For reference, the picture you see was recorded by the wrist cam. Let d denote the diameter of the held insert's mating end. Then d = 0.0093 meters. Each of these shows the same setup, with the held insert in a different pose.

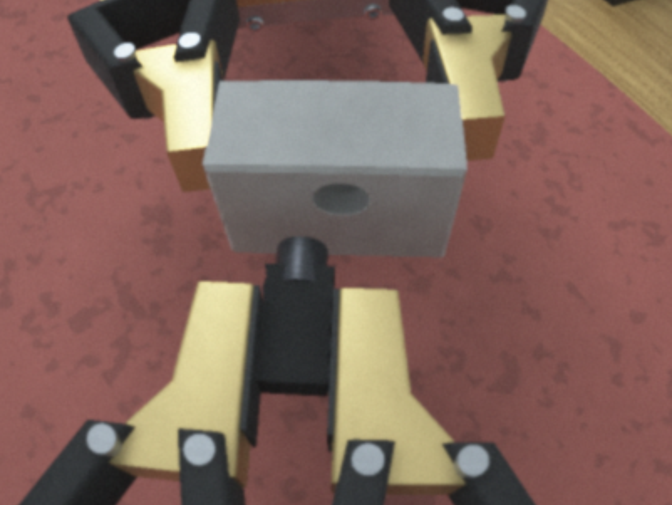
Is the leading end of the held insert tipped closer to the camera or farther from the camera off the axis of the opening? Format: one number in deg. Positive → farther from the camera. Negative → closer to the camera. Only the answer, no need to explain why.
0

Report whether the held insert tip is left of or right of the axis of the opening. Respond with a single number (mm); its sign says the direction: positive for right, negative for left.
-6.5
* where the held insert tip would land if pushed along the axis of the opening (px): (305, 208)

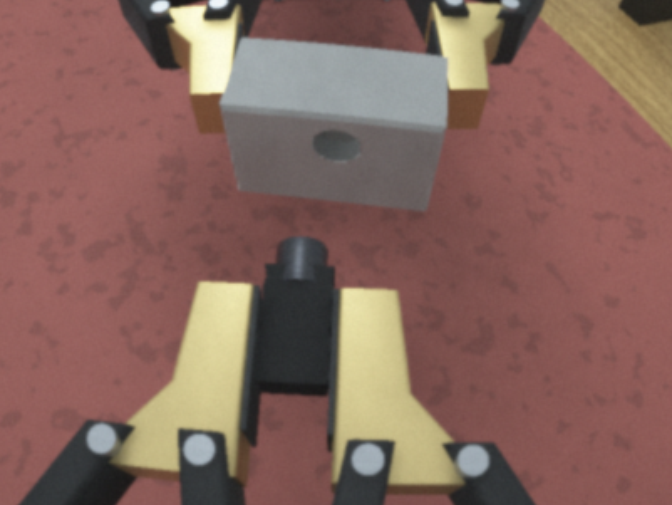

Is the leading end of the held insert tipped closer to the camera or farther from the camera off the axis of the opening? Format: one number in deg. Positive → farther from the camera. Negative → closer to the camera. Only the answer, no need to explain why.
1

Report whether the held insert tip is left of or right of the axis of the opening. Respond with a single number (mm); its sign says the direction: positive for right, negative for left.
-3.2
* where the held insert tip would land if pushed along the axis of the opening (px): (323, 131)

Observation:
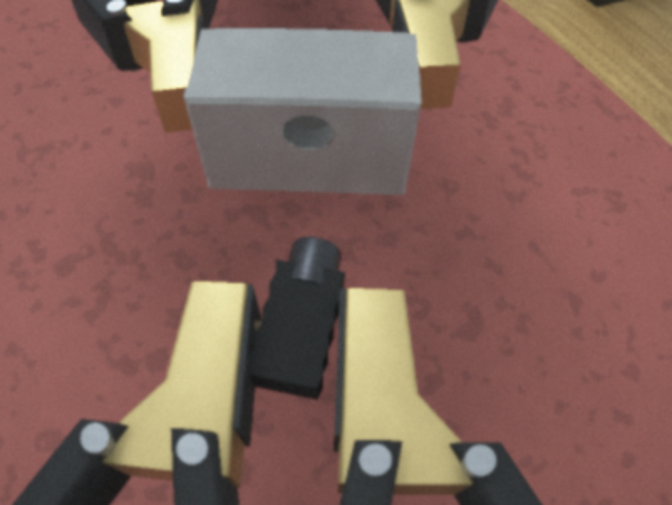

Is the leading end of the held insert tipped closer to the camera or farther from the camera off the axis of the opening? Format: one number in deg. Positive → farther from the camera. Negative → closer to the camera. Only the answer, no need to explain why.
-1

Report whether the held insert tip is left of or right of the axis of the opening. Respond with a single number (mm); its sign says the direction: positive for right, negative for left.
3.3
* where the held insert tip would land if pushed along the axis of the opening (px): (324, 136)

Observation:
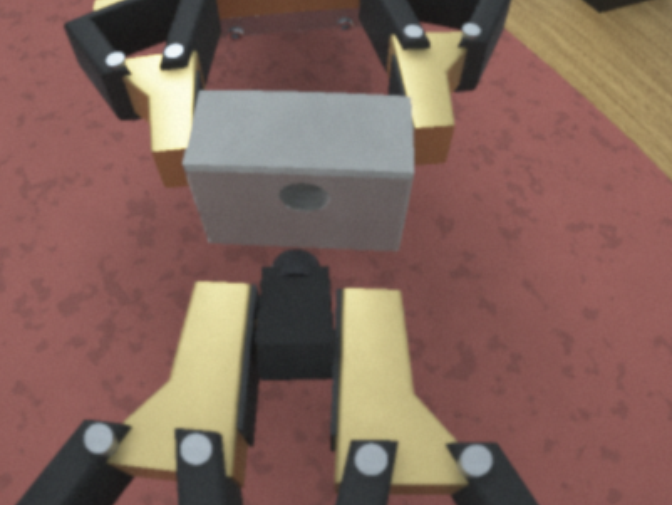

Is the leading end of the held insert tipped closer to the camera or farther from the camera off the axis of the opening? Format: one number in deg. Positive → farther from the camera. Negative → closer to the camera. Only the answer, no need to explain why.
30

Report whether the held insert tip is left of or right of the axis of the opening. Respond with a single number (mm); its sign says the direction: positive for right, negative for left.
-0.4
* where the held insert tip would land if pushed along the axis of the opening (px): (303, 188)

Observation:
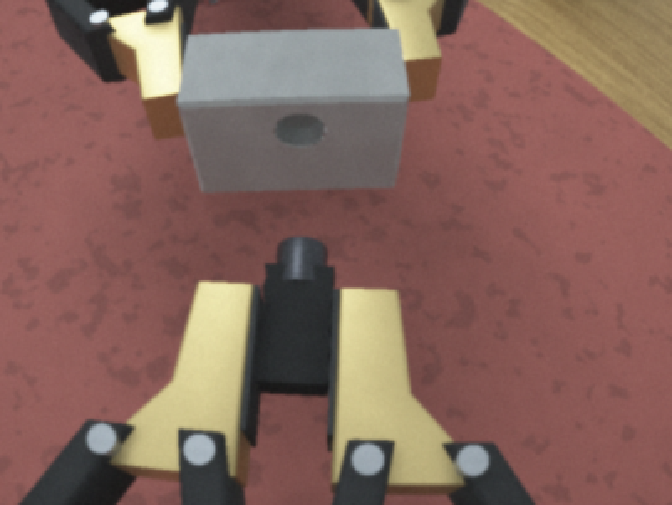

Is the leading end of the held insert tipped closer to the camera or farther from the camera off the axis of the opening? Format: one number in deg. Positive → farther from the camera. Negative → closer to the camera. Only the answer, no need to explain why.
-1

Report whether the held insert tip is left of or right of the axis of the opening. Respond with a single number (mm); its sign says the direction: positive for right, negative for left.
0.3
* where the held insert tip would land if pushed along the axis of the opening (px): (301, 129)
